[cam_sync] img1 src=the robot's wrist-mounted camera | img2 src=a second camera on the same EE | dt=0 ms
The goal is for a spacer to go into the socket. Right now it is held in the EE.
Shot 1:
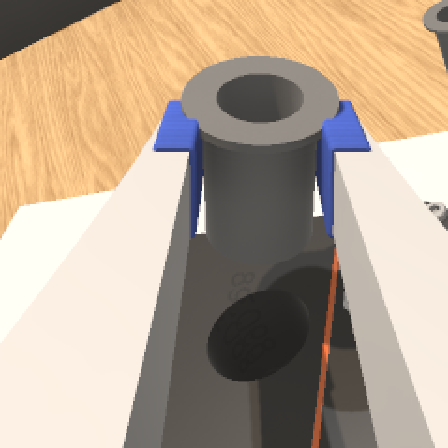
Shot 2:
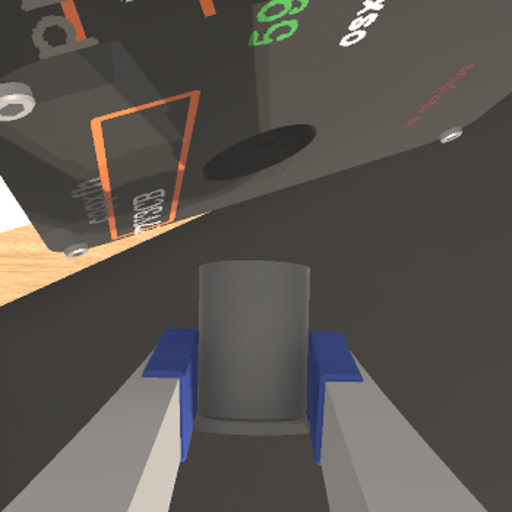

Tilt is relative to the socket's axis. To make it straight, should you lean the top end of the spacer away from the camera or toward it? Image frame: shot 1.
away
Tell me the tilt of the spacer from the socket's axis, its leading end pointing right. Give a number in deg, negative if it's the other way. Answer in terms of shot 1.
-19
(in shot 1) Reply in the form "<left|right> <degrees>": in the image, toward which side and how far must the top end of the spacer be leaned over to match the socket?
left 19
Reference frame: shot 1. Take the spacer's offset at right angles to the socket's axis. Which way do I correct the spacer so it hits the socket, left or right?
left
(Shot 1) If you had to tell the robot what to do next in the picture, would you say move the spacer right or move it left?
I'd say move it left.
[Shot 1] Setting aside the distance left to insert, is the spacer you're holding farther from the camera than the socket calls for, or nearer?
Farther
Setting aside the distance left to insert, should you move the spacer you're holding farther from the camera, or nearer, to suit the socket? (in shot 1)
Nearer
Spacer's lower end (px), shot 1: [259, 226]
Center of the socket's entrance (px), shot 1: [257, 332]
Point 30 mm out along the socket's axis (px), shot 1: [206, 233]
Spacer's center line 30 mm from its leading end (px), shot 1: [260, 112]
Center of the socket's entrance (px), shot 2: [258, 154]
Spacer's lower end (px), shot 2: [254, 268]
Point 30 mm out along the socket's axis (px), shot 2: [308, 300]
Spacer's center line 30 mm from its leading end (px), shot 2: [251, 408]
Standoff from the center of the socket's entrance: 19.4 mm
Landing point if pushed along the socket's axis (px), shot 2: [224, 181]
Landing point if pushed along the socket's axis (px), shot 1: [288, 287]
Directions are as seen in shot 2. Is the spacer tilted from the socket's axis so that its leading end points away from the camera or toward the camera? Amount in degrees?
Away, 2°
